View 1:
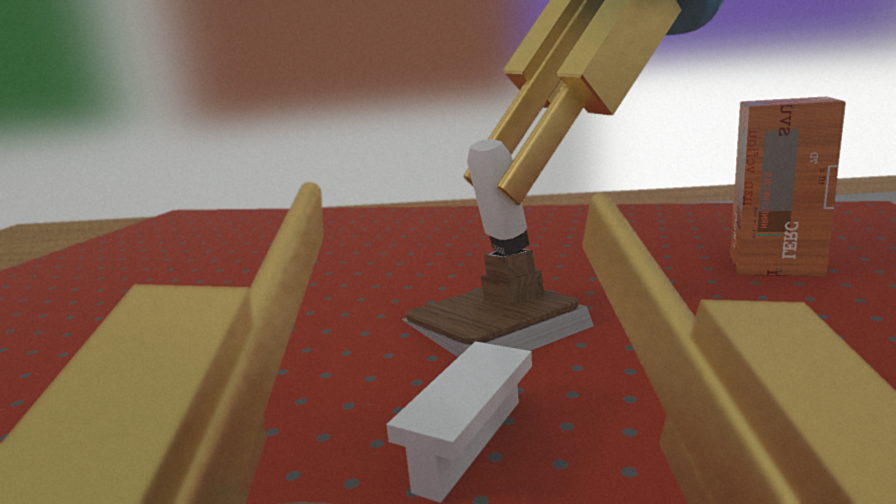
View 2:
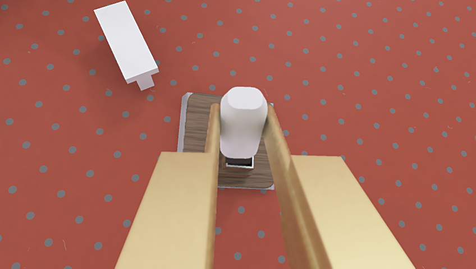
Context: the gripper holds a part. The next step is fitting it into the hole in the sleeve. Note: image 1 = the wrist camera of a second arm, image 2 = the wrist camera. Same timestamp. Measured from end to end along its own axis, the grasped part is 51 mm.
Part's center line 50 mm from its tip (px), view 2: (245, 99)
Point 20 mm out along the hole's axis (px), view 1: (502, 210)
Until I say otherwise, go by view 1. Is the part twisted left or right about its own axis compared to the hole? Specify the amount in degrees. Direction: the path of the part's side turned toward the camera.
Left, 1°
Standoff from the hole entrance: 2.5 mm
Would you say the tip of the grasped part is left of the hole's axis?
No
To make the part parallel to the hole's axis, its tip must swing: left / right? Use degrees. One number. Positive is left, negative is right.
+5
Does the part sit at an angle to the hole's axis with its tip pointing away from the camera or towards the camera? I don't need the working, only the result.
Away
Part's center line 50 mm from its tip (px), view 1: (486, 146)
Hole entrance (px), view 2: (240, 154)
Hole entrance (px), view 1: (507, 252)
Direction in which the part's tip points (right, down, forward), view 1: [0.25, 0.85, 0.46]
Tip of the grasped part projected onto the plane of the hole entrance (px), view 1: (510, 252)
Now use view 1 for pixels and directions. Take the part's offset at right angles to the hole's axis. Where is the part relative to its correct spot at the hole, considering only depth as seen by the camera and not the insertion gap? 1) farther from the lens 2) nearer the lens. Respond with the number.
2
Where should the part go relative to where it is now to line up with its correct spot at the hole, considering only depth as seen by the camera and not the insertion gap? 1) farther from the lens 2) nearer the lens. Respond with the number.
1
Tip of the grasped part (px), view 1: (509, 247)
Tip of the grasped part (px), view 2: (237, 153)
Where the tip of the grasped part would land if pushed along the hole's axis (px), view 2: (236, 154)
